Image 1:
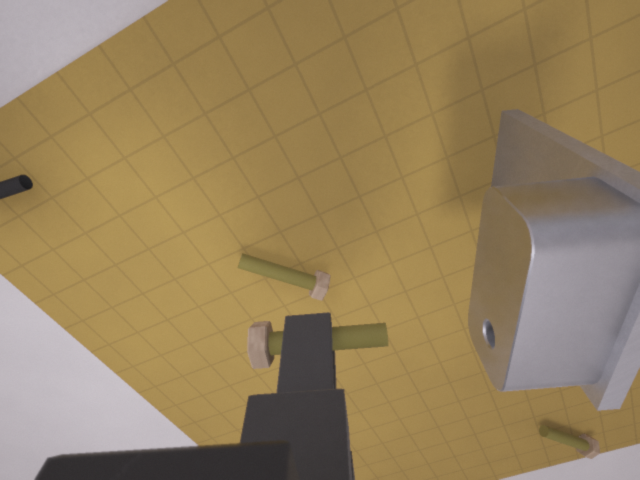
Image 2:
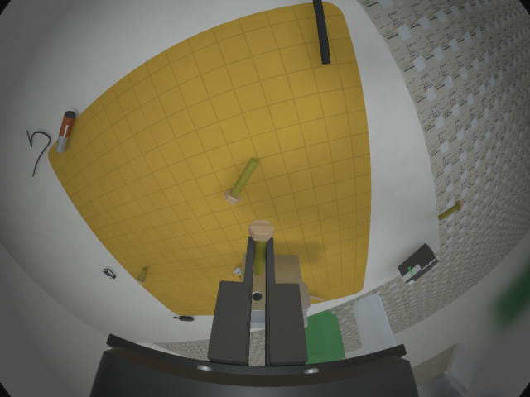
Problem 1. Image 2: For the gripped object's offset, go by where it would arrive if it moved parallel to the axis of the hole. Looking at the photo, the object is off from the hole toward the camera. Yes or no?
No
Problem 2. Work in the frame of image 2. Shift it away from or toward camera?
Toward
